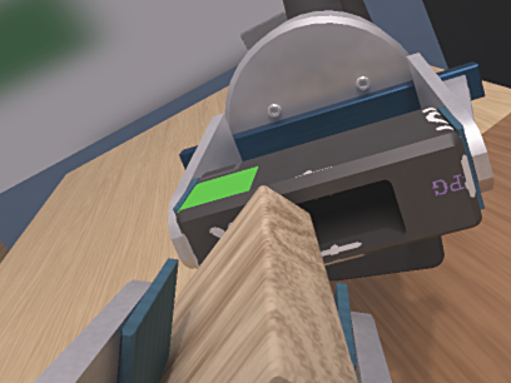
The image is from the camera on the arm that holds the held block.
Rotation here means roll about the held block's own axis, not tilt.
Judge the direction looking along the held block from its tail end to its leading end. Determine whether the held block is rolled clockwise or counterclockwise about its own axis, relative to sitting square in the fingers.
Clockwise
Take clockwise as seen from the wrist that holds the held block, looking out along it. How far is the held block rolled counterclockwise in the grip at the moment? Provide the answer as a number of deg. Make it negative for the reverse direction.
-29
